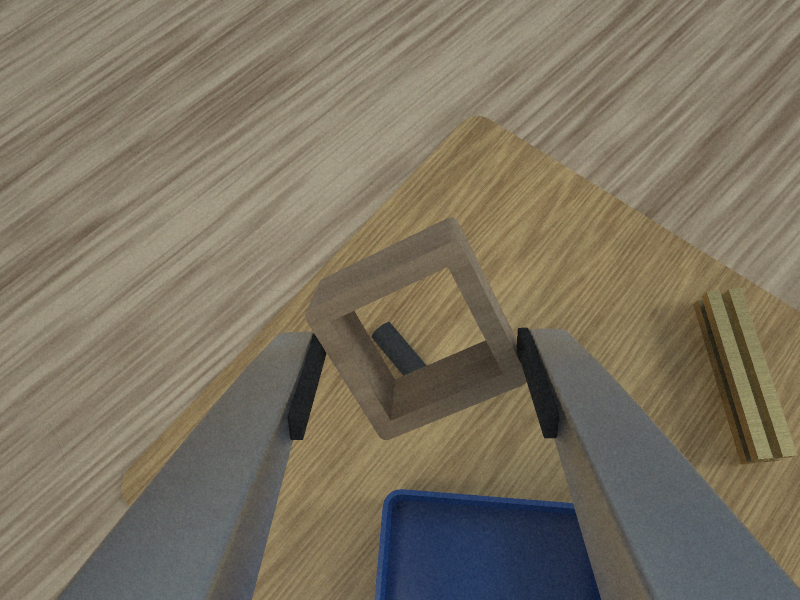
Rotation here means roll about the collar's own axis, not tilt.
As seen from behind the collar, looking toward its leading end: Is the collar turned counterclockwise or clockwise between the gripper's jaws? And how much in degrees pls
counterclockwise, 26.0°
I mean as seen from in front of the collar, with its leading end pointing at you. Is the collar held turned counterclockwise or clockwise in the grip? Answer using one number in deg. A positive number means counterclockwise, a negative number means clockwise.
-26.0
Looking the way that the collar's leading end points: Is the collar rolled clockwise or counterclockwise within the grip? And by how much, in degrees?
counterclockwise, 26.0°
